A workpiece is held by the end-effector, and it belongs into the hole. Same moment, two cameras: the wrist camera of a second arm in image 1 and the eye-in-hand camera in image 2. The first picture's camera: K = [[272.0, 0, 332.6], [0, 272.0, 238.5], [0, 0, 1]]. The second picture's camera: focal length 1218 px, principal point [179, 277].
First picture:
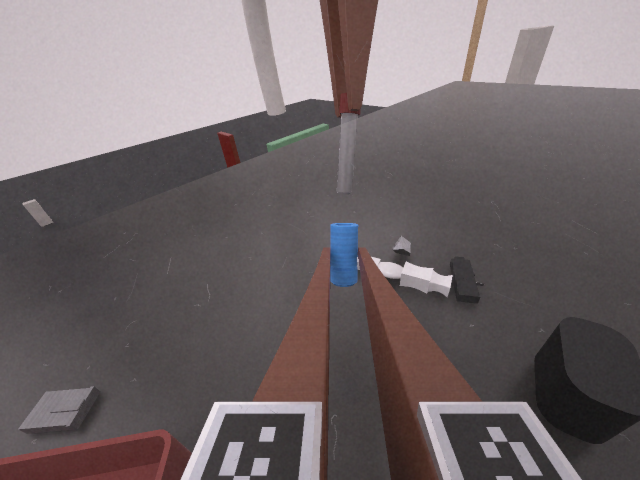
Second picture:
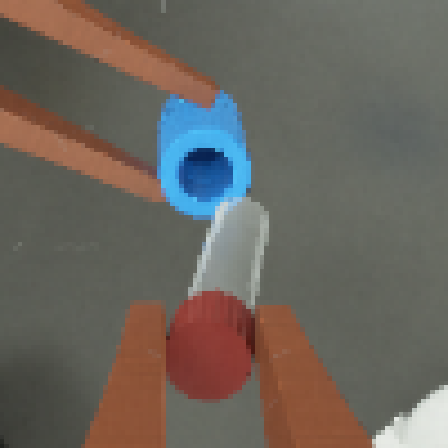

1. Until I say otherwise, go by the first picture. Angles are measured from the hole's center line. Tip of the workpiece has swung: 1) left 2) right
1
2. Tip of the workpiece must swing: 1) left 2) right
2
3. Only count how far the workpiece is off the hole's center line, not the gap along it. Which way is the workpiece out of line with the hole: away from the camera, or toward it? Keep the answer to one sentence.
It is out of line away from the camera.
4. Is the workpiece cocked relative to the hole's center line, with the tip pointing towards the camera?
no
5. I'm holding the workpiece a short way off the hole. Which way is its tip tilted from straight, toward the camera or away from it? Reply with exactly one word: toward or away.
away
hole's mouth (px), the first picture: [344, 224]
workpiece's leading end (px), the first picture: [344, 193]
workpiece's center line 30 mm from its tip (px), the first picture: [348, 133]
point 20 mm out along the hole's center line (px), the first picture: [344, 185]
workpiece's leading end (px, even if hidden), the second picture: [241, 221]
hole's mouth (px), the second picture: [205, 174]
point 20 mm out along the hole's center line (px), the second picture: [210, 216]
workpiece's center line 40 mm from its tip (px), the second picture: [213, 334]
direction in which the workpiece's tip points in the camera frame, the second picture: [0.13, -0.38, 0.92]
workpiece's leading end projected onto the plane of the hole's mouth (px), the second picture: [235, 187]
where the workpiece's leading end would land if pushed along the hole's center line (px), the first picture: [343, 223]
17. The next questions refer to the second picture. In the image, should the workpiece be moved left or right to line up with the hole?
Left
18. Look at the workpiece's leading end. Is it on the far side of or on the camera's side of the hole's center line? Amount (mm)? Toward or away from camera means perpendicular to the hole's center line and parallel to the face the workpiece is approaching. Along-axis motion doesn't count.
far side, 3 mm
